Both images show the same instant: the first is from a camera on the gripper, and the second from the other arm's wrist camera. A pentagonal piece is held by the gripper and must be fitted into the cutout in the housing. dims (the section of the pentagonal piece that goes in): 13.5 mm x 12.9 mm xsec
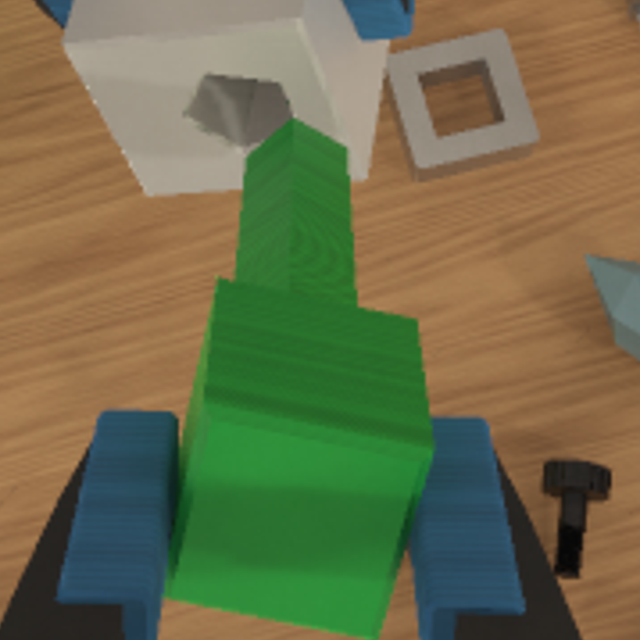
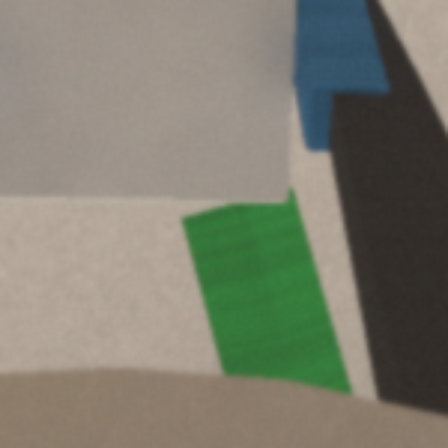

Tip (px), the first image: (298, 167)
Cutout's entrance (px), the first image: (241, 113)
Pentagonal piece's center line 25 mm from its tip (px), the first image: (297, 237)
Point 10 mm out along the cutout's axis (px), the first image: (229, 170)
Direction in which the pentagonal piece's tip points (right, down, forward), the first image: [0.06, -0.41, 0.91]
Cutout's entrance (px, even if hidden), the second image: (156, 134)
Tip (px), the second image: (234, 202)
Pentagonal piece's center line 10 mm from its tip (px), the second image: (258, 290)
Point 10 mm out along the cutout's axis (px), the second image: (155, 214)
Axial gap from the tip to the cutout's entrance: 0.92 cm
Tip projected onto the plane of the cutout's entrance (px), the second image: (236, 129)
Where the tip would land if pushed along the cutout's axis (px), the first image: (308, 115)
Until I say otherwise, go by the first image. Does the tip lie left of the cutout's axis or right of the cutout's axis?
Right
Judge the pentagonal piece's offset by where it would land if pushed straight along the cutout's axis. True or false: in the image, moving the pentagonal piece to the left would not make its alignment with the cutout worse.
True
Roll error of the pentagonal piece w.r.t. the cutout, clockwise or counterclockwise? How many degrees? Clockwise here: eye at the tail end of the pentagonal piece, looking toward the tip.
27° clockwise
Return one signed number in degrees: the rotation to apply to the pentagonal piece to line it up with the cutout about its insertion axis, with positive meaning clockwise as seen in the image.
-27
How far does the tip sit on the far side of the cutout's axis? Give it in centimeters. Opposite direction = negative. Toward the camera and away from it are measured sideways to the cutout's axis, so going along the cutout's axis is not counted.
-0.24
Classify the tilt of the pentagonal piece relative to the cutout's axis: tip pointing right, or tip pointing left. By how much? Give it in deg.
3° left
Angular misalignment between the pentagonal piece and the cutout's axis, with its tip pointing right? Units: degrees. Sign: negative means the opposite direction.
-3
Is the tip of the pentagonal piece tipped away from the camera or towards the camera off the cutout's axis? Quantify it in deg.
33° away
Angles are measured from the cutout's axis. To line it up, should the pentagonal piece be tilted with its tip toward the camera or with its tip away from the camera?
Tilt it 33° with its tip toward the camera.
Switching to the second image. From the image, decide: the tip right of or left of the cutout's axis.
Right
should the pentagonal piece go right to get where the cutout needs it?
no
